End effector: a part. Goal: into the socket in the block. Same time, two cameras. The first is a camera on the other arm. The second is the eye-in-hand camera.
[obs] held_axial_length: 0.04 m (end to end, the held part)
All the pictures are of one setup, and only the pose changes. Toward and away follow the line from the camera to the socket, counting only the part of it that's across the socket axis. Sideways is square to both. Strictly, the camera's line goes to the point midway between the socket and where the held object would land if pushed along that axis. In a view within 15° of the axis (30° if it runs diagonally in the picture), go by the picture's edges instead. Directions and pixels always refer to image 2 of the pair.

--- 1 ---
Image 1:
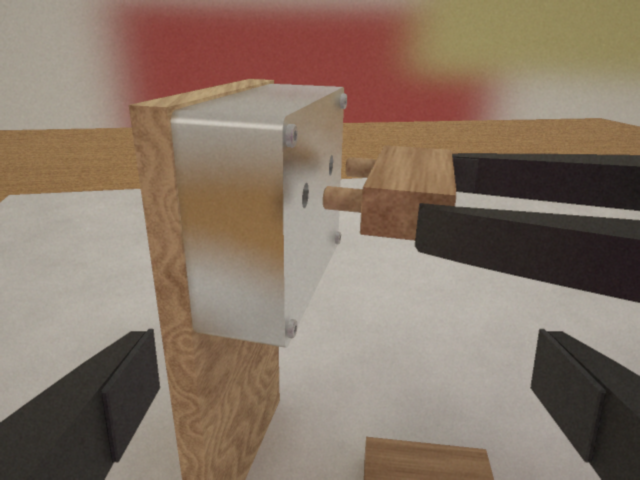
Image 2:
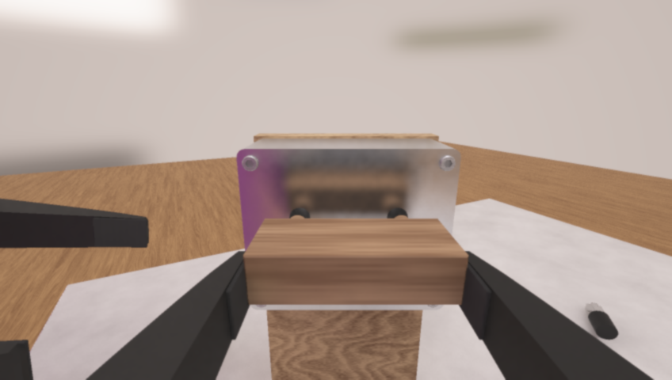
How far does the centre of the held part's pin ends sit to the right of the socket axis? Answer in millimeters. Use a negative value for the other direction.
0.0
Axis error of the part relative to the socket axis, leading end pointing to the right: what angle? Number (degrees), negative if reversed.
0
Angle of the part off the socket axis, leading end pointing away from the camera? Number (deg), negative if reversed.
0
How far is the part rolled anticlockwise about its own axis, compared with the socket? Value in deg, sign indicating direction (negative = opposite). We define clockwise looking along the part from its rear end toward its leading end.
0
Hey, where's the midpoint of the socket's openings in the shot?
(348, 217)
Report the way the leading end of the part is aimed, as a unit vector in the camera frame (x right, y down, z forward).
[0.00, -0.29, 0.96]

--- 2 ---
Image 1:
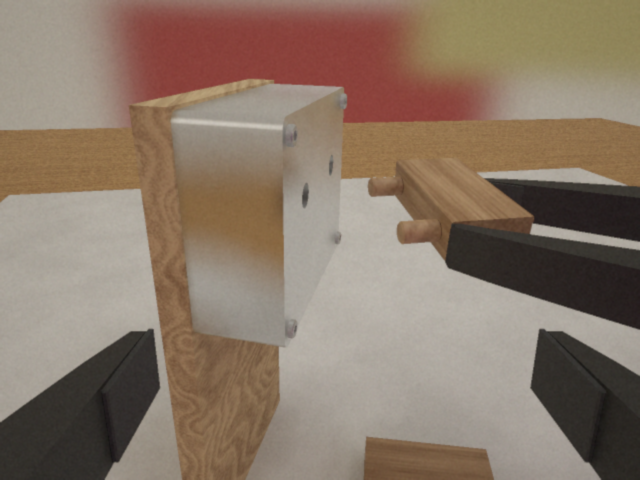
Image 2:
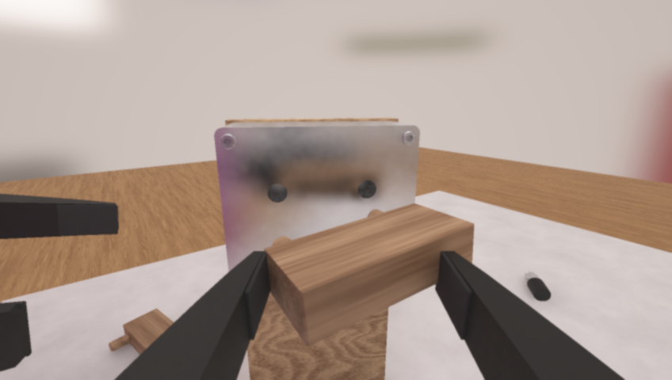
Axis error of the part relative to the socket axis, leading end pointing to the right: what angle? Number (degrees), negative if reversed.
-21
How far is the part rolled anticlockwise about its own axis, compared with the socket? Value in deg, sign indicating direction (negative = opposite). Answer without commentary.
4
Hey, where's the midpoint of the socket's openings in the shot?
(323, 191)
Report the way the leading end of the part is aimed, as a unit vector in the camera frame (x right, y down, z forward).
[-0.50, -0.21, 0.84]

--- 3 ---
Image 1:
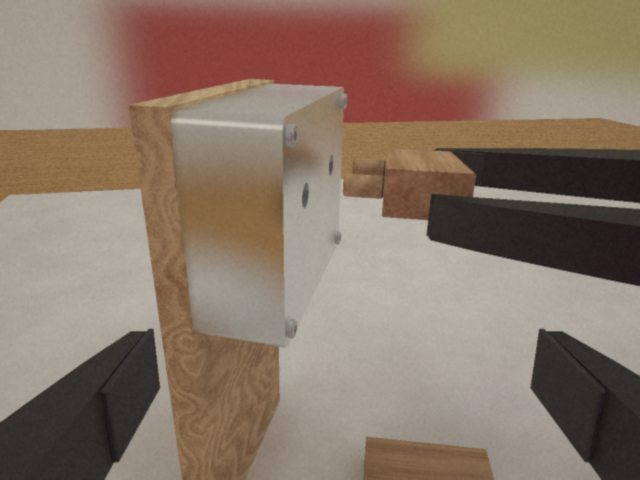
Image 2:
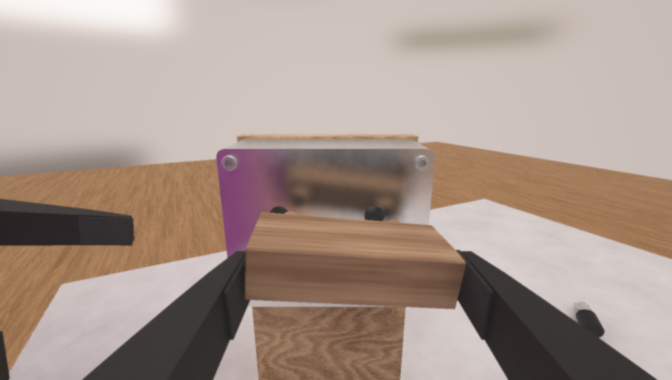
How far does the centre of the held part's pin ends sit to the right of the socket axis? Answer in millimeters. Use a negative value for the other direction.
6.4
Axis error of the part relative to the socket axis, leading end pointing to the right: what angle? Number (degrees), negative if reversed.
-5
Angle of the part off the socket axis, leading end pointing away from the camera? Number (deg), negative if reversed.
0
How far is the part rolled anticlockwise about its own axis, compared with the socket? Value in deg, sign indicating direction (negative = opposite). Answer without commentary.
-6
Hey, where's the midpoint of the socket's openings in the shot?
(326, 216)
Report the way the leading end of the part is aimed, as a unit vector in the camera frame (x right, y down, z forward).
[-0.08, -0.28, 0.96]

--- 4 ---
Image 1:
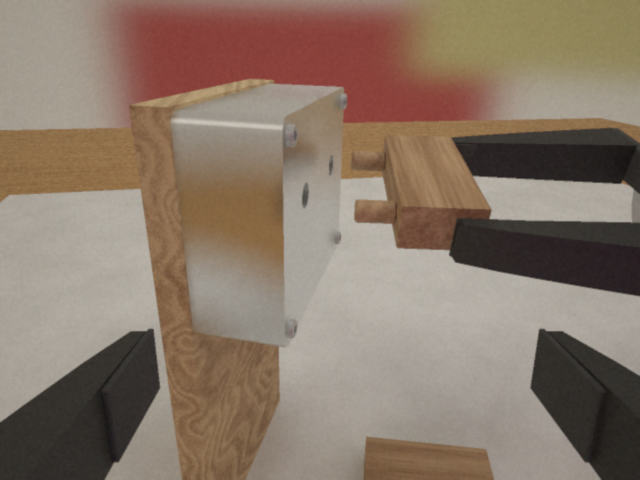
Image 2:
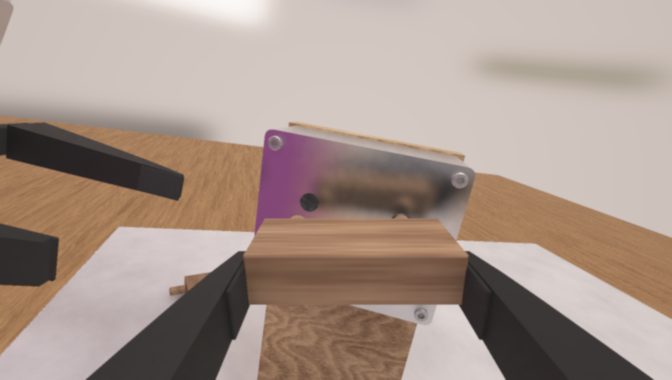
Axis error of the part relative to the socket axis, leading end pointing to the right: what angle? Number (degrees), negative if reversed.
-12
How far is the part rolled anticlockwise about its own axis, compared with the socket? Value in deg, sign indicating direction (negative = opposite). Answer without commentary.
9
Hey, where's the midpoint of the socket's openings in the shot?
(354, 212)
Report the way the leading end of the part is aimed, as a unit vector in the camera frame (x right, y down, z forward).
[0.00, -0.29, 0.96]
